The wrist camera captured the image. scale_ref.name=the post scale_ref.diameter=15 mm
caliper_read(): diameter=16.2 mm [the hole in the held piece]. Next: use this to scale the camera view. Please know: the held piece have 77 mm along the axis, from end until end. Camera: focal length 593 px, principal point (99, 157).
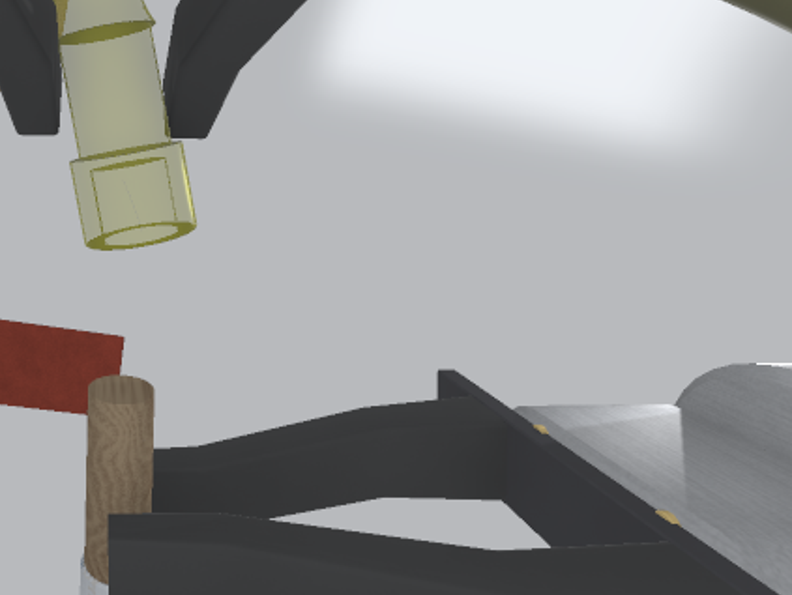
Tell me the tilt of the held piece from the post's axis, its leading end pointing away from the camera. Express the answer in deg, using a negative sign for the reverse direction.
+1
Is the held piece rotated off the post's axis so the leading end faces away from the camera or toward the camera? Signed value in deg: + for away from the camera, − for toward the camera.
+1
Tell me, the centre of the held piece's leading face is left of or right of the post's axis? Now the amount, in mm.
Right, 3 mm
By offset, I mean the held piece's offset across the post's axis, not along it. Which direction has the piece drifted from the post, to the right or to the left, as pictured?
It has drifted to the right.
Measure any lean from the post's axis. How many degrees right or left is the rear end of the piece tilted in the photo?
12° left.
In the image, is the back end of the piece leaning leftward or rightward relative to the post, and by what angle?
Leftward, 12°
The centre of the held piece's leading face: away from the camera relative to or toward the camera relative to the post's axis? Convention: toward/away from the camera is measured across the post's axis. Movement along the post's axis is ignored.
Toward
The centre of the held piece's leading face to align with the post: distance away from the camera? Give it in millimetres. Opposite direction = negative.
+5
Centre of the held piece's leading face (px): (140, 234)
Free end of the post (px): (121, 388)
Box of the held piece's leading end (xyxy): [85, 221, 197, 250]
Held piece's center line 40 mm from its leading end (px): (106, 49)
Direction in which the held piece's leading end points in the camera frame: [0.18, 0.98, 0.06]
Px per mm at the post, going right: 4.4
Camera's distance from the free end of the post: 14.4 cm
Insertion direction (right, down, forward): [-0.02, 1.00, 0.05]
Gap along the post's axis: 36 mm
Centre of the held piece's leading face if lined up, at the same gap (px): (125, 230)
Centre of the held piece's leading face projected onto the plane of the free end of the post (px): (136, 399)
